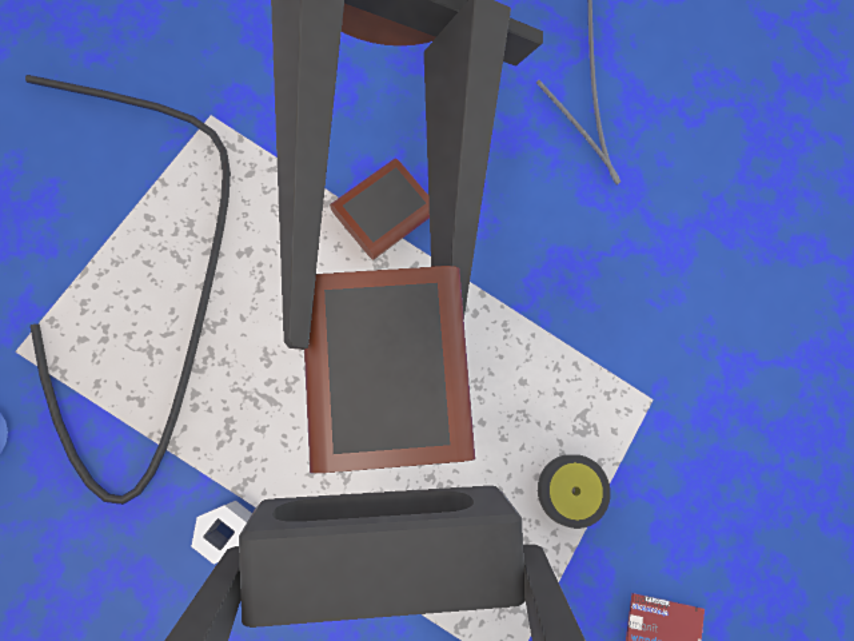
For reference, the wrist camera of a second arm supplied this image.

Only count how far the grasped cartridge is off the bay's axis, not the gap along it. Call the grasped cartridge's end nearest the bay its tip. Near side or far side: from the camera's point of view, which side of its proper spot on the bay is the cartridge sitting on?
Far side
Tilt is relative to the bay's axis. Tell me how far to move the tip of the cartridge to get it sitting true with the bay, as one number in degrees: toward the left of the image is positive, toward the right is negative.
1.7°
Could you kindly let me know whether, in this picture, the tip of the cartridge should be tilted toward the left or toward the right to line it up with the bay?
The tip should be tilted toward the left.
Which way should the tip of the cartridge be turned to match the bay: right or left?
Left
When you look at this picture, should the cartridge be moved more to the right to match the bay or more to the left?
left
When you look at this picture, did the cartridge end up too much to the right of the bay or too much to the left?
right
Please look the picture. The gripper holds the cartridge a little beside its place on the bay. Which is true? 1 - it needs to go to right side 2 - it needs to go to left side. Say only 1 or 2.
2
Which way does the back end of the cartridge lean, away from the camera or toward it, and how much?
Away from the camera, 8.5 degrees.
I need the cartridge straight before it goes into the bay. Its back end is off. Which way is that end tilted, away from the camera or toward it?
Away from the camera.
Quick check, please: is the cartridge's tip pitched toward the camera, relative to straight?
Yes
